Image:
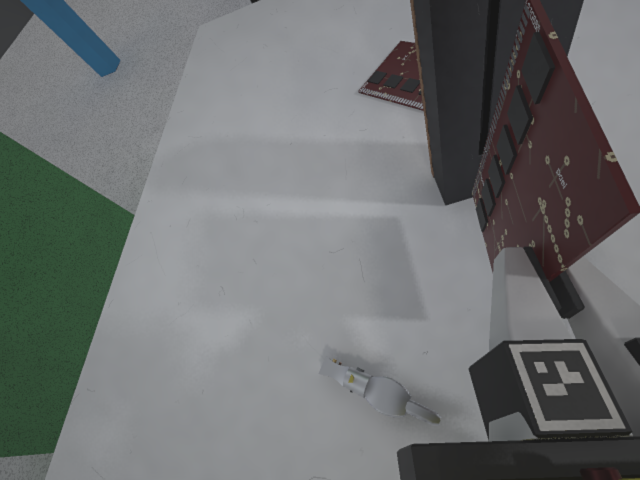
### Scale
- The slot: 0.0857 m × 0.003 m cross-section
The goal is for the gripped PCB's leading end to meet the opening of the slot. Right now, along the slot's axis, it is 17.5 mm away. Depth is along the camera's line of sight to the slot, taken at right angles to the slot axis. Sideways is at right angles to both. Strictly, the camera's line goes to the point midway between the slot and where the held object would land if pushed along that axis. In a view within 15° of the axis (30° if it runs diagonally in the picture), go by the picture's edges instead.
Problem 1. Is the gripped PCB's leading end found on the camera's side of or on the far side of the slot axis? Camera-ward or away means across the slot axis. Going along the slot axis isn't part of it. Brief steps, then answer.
Leading end at [492, 126], slot at [489, 70]
Gap along the axis ≈ 17.5 mm
Pushed straight in, it lands at [473, 93]
Its miss has a component of 9.0 px away from the camera
Scale that way ≈ 2.07 px/mm
Offset = 9.0 / 2.07 = 4.3 mm
=> far side
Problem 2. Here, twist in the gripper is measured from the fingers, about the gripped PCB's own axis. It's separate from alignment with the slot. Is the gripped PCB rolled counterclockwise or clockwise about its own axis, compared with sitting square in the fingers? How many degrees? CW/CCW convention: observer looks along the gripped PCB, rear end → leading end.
16° counterclockwise
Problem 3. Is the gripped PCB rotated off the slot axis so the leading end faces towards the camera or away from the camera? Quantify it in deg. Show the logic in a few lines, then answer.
Leading end at [492, 126]
30 mm back along its center line: [518, 206]
If it were straight, that would be at [534, 198]
The difference has a component of 1.3 px away from the camera
At about 1.62 px/mm, that's 1.3 / 1.62 = 0.8 mm
Its rear end leans asin(0.8 / 30) = 2° that way, so its leading end points towards the camera
=> 2° towards
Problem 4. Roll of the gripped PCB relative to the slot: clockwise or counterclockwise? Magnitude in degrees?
5° clockwise
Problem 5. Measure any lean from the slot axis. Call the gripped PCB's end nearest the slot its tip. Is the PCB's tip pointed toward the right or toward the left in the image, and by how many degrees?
Toward the right, 9°
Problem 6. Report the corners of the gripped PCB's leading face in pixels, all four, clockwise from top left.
[524, 3], [532, 0], [476, 189], [472, 189]
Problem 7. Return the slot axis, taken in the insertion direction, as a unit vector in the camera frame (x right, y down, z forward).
[-0.13, -0.85, 0.51]
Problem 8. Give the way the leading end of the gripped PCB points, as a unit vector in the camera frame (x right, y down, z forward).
[-0.04, -0.91, 0.40]
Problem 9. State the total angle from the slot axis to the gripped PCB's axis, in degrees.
9
